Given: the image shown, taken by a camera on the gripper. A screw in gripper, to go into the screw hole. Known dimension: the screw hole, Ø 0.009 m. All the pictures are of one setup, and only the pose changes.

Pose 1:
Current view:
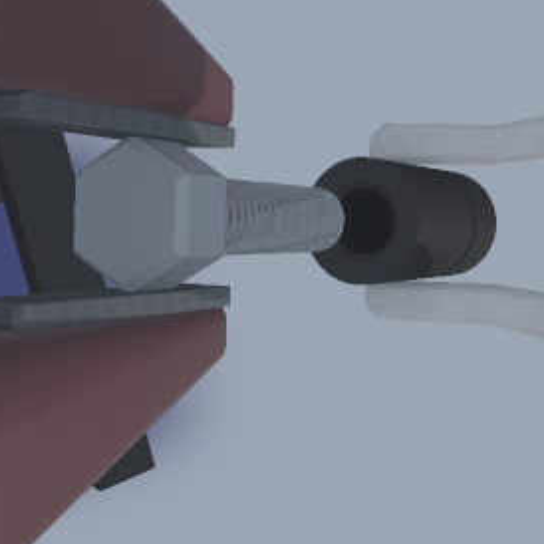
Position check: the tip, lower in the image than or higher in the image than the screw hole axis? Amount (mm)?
0.0 mm
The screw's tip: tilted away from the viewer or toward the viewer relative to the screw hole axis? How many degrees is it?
0.0 deg
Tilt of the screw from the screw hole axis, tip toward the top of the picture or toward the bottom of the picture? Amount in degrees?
0.0 deg
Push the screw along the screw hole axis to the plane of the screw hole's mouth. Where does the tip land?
(359, 221)

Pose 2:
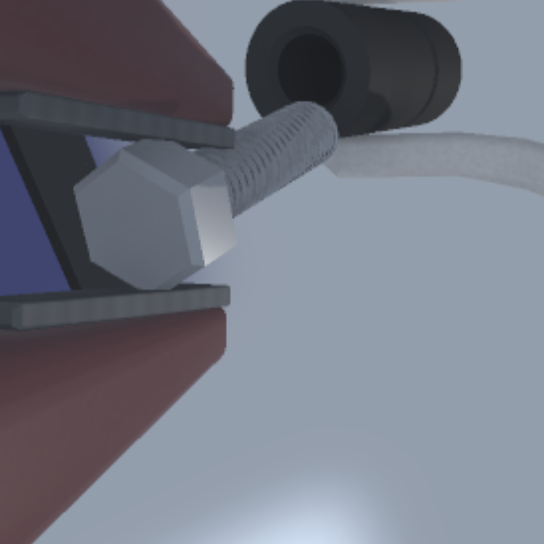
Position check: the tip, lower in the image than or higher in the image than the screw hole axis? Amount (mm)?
7.2 mm lower
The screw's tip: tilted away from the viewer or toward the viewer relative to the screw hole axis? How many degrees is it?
0.2 deg away
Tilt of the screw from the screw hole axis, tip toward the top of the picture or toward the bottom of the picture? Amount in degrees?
10.7 deg up
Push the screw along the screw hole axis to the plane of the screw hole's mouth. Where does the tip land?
(314, 131)

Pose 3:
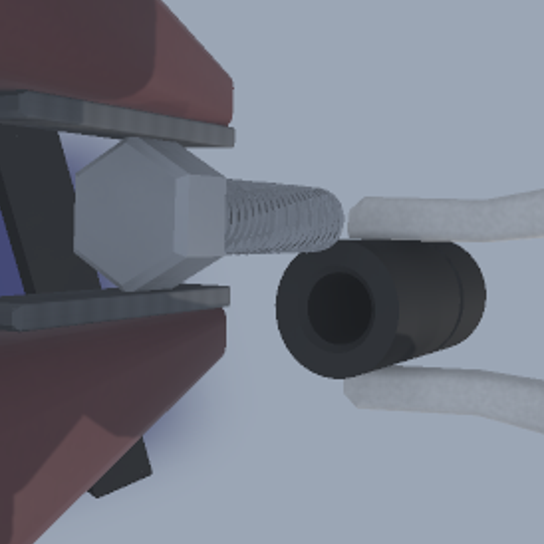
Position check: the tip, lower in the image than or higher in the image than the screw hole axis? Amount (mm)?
11.0 mm higher
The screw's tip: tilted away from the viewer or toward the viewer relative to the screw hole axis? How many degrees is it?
0.0 deg
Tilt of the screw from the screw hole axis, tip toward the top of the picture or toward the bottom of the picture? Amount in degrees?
0.0 deg
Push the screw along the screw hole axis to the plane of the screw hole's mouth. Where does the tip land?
(323, 219)

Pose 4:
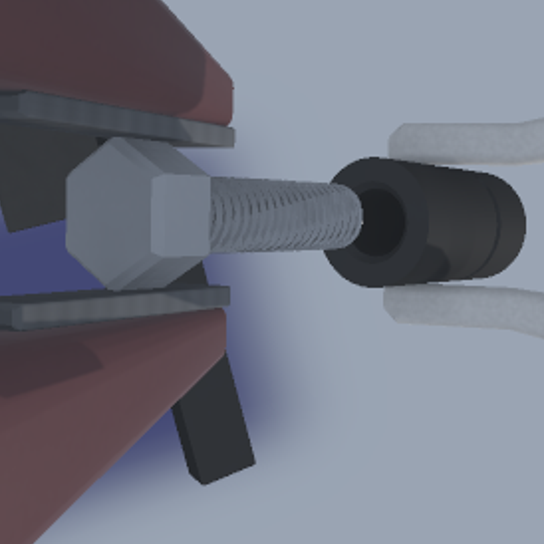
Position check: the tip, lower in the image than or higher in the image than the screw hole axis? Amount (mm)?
0.6 mm higher
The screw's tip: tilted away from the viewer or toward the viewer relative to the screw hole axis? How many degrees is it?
2.0 deg toward
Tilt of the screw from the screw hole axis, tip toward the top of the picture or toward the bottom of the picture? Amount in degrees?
0.9 deg up
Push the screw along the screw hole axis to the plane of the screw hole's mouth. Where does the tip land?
(381, 218)

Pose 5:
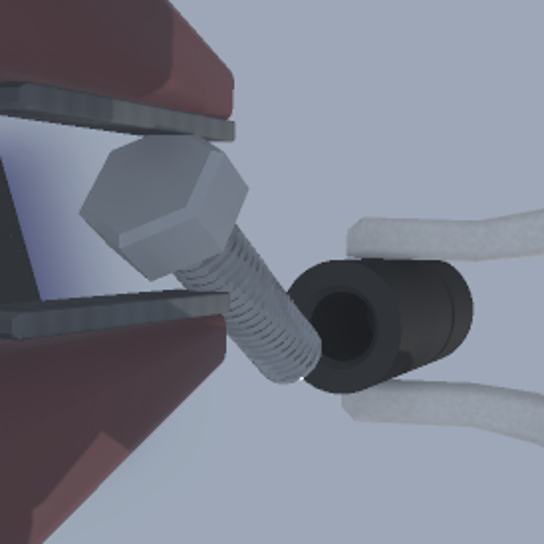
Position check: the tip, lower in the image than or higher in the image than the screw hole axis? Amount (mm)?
2.0 mm lower
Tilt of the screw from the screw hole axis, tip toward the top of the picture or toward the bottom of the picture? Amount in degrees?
33.7 deg down
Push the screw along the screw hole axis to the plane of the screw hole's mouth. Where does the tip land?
(326, 346)

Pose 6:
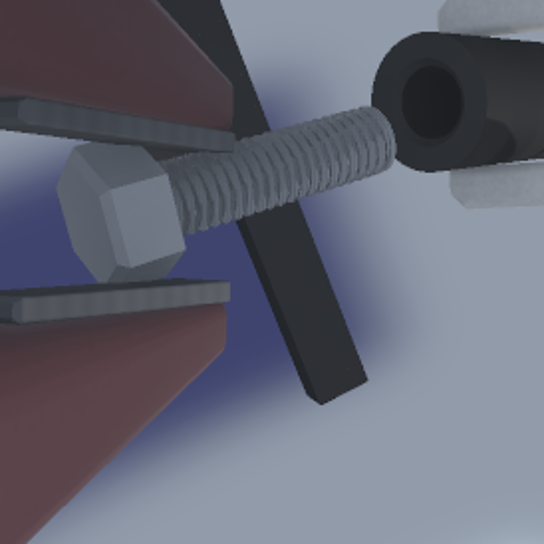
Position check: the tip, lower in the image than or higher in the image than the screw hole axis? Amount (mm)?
4.0 mm lower
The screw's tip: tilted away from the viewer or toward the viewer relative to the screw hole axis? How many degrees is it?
16.6 deg toward
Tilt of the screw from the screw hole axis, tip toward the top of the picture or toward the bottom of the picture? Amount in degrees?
10.8 deg up
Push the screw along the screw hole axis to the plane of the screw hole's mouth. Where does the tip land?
(424, 135)

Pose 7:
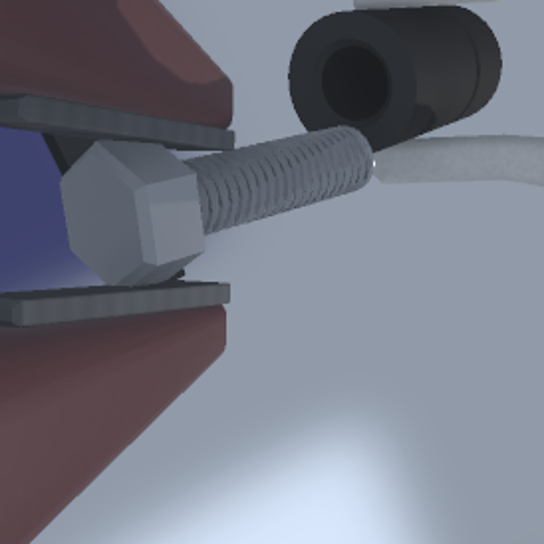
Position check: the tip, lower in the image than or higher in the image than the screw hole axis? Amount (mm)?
8.3 mm lower
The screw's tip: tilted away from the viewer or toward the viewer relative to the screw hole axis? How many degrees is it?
13.3 deg toward
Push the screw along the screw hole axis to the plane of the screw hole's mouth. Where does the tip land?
(360, 154)
